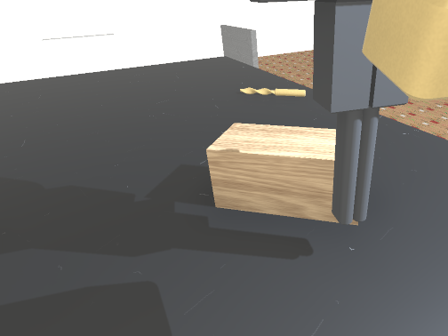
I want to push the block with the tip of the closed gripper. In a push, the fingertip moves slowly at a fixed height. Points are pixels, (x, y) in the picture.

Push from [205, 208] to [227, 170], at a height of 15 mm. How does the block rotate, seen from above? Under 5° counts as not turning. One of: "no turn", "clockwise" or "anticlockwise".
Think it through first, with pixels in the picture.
In the picture, it goes mostly up.
The center of mass is at [290, 169]. Projected to the push's height, it's at [290, 180].
The push's line passes left of the center of mass.
Pushing up, left of the center of mass, turns it clockwise.
Answer: clockwise
